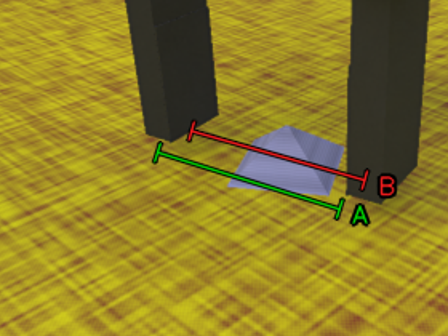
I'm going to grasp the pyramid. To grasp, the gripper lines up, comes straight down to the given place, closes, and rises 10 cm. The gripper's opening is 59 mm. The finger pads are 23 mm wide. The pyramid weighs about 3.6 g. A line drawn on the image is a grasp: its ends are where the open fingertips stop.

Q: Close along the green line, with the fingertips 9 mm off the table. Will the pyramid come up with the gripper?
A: No
